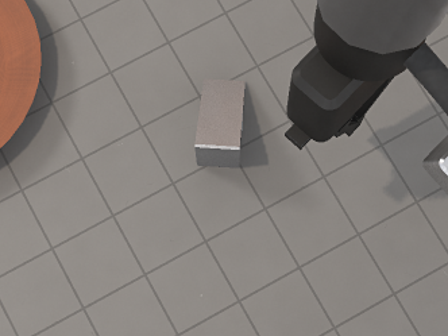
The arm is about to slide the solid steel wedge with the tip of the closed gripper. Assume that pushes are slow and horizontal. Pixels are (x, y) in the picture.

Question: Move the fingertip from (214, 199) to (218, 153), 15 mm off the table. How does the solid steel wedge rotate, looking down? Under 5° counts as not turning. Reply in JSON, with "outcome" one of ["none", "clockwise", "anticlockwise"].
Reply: {"outcome": "none"}

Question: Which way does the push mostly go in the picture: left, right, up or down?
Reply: up
